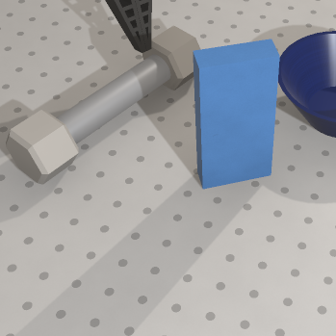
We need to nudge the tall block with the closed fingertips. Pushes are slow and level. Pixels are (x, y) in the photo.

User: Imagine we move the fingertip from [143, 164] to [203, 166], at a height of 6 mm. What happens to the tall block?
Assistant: It slides along with almost no turn.
